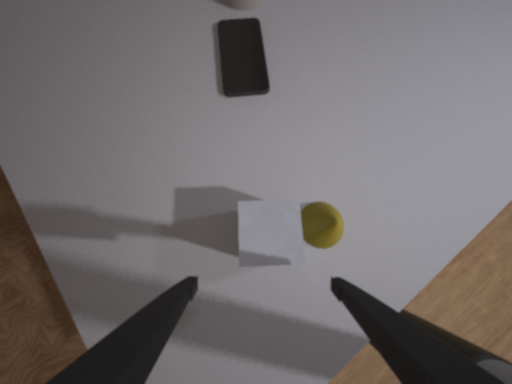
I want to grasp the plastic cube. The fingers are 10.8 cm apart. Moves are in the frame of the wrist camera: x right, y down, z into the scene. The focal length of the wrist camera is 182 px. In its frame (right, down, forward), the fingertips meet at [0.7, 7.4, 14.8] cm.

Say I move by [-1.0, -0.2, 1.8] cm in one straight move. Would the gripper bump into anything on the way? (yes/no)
no

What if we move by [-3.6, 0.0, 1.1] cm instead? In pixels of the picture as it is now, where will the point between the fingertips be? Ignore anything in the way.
[222, 276]

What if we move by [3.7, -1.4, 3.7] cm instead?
[299, 250]

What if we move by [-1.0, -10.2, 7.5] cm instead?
[253, 169]

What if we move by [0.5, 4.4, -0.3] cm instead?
[271, 339]

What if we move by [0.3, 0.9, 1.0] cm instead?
[267, 287]

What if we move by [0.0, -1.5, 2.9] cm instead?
[263, 252]

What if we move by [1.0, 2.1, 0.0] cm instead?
[277, 308]

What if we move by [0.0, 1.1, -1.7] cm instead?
[265, 310]
